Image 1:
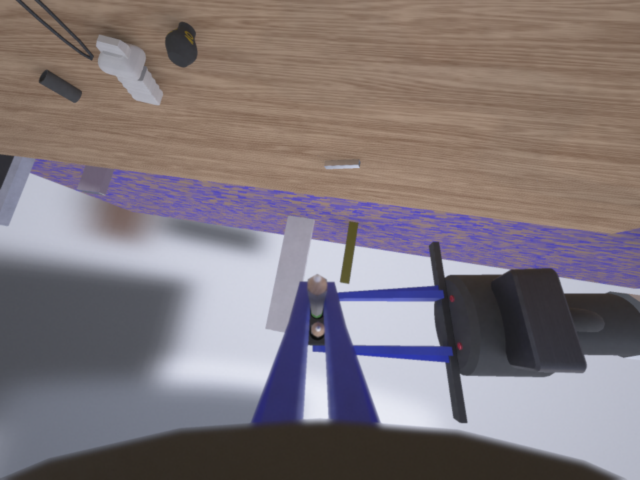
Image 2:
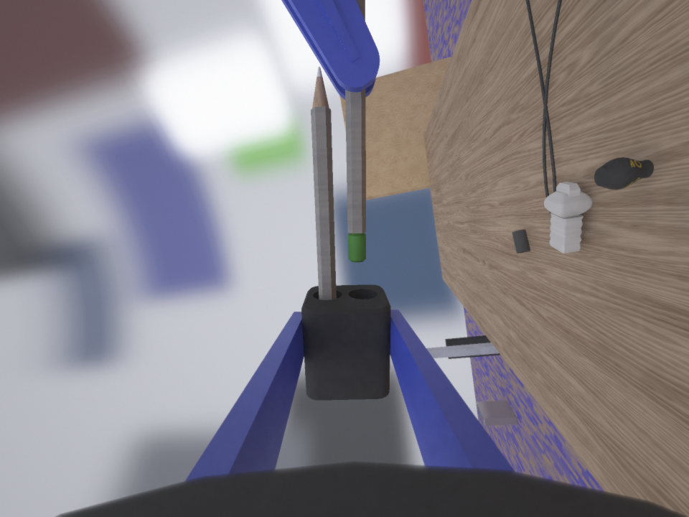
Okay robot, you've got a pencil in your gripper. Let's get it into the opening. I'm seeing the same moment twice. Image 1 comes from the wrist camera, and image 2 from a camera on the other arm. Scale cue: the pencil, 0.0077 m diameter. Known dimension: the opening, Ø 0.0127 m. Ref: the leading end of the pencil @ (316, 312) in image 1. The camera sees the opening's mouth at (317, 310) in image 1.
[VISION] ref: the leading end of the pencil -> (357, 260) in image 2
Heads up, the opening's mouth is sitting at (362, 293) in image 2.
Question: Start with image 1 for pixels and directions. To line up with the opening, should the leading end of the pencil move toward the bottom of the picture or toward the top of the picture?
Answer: up
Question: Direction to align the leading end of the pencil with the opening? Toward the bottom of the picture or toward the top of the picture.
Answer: up
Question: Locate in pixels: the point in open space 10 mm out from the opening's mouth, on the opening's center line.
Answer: (317, 309)
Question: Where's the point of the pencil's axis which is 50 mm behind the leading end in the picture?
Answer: (316, 304)
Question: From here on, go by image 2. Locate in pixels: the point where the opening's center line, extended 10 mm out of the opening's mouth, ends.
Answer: (362, 271)
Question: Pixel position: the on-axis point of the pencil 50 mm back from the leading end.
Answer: (355, 134)
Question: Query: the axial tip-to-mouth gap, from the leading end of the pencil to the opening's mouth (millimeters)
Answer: 14.7 mm
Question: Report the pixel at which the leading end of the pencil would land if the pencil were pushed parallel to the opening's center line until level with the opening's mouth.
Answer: (357, 293)
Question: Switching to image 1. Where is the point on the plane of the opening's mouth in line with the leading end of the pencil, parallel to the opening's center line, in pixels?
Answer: (316, 313)
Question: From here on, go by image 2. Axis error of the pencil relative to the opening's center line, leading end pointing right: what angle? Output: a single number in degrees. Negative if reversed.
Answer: 0
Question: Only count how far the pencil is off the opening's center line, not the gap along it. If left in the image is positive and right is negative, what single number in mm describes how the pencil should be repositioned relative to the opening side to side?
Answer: -2.3 mm
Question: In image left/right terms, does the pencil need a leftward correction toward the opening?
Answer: No
